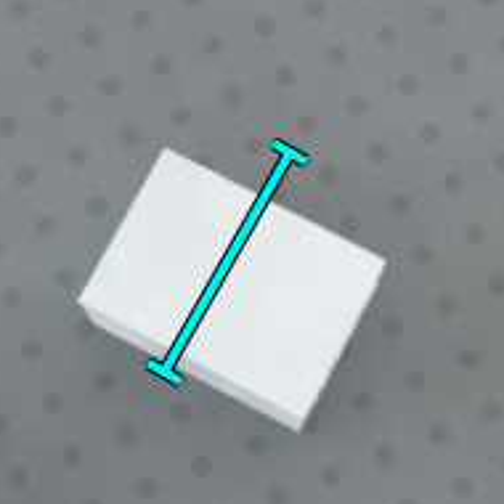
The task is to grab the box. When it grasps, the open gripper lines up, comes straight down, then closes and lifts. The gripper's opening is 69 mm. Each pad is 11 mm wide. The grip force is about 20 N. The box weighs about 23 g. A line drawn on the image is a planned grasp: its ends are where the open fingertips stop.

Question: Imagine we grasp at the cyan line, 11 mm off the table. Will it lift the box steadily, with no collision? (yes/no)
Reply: yes
